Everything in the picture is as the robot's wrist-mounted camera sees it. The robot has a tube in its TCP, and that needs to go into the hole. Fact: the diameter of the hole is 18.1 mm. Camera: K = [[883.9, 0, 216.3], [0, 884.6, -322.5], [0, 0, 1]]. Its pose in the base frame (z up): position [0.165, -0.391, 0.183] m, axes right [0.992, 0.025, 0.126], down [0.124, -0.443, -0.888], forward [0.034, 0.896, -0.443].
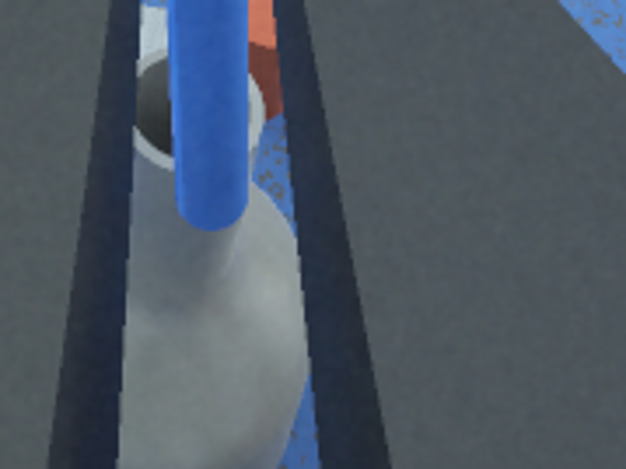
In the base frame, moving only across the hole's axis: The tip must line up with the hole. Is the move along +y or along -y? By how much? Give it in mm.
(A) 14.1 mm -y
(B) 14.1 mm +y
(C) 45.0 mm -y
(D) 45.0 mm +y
B
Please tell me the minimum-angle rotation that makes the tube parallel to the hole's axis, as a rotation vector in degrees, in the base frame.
[3, 8, 0]
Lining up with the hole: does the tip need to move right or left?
left
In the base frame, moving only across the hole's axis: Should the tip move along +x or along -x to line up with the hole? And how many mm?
3.3 mm -x
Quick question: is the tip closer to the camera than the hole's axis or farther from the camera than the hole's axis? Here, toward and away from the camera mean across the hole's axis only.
closer
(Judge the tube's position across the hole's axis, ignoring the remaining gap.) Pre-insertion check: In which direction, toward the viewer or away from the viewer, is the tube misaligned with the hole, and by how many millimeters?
Toward the viewer, 13.6 mm
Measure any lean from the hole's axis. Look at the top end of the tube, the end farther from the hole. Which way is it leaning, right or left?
Left
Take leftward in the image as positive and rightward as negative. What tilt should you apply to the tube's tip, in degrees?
8.4°
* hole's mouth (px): (191, 104)
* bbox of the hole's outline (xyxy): [130, 53, 251, 161]
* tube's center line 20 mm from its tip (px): (209, 85)
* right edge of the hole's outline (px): (251, 117)
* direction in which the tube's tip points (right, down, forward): [0.01, 0.92, 0.40]
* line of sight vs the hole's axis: 38.1°
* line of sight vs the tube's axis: 36.0°
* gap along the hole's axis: 0.9 mm
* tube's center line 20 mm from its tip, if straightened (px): (231, 93)
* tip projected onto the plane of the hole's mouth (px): (211, 199)
